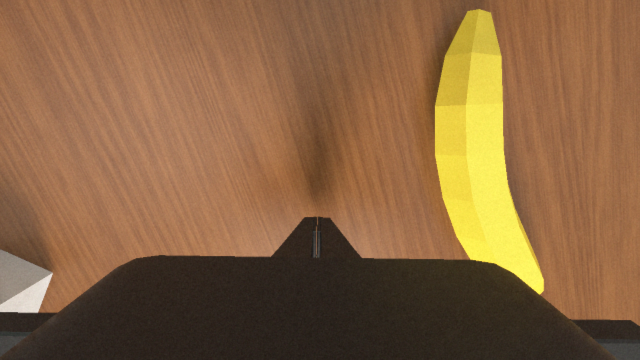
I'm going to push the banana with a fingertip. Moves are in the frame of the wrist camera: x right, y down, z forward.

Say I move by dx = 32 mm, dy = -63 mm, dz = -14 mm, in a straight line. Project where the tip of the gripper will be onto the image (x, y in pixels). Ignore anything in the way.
[400, 77]

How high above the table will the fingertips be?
11 mm

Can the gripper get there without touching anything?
Yes.

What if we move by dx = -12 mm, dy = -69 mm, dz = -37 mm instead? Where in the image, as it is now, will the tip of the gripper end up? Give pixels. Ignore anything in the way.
[274, 29]

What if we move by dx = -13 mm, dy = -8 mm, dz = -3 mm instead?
[284, 217]
